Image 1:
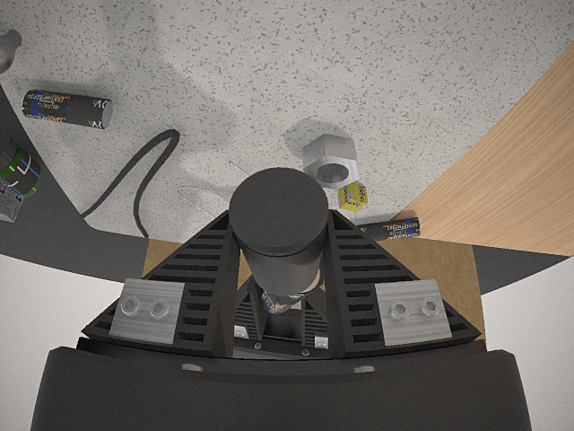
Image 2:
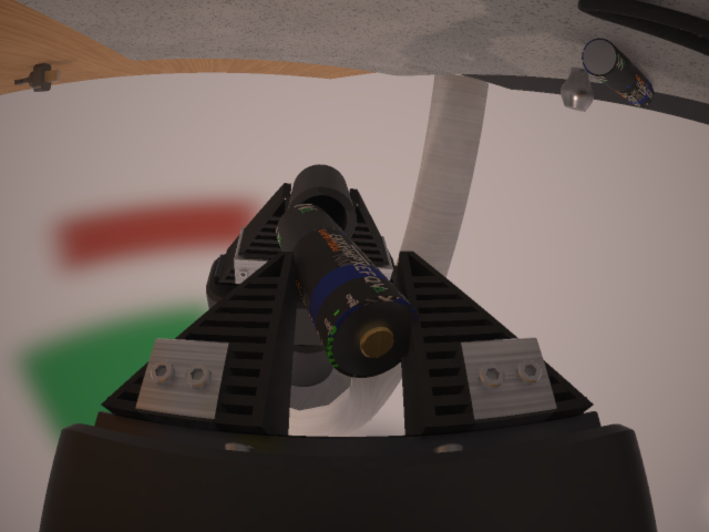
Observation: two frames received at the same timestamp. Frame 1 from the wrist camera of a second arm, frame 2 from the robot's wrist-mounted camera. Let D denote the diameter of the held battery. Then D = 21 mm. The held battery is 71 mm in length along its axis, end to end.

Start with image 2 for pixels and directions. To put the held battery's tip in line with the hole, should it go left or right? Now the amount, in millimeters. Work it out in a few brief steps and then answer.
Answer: Leading end at [304, 230], hole at [321, 221]
Gap along the axis ≈ 12.3 mm
Pushed straight in, it lands at [305, 219]
Its miss has a component of 16.2 px left
Scale that way ≈ 2.48 px/mm
Offset = 16.2 / 2.48 = 6.5 mm
Answer: Right, 6.5 mm
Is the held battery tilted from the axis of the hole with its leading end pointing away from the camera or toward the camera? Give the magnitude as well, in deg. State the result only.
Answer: Away, 2 deg
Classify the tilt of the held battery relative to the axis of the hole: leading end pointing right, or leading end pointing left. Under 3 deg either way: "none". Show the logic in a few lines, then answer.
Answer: Leading end at [304, 230]
50 mm back along its center line: [345, 295]
If it were straight, that would be at [299, 305]
The difference has a component of 46.4 px right
At about 3.99 px/mm, that's 46.4 / 3.99 = 11.6 mm
Its back end leans asin(11.6 / 50) = 13° that way, so its leading end points left
Answer: Left
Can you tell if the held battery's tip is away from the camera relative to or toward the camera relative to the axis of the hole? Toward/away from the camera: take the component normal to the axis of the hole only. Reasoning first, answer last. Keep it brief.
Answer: Leading end at [304, 230], hole at [321, 221]
Gap along the axis ≈ 12.3 mm
Pushed straight in, it lands at [305, 219]
Its miss has a component of 1.6 px toward the camera
Scale that way ≈ 2.33 px/mm
Offset = 1.6 / 2.33 = 0.7 mm
Answer: Toward
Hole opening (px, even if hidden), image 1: [284, 263]
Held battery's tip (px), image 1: [300, 272]
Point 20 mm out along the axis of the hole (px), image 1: [286, 278]
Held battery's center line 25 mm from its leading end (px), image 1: [289, 284]
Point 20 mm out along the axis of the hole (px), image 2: [322, 240]
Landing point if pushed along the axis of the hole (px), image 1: [300, 263]
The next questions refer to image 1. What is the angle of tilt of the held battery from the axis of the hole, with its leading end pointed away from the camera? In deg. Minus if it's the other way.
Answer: -4
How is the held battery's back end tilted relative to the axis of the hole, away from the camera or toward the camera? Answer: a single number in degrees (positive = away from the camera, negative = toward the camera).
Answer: 4
